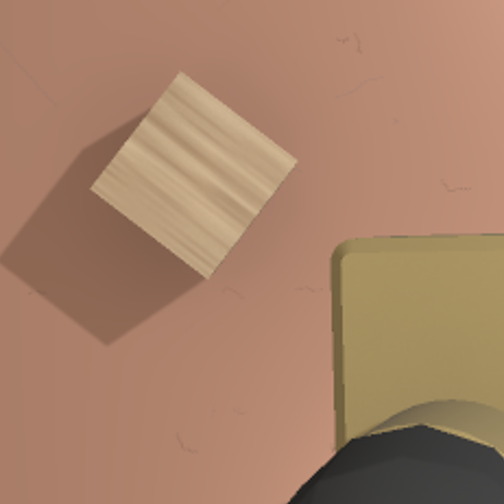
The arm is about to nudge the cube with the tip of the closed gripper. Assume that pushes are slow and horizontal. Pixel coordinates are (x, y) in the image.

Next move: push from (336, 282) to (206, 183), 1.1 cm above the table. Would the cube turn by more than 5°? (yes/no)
no
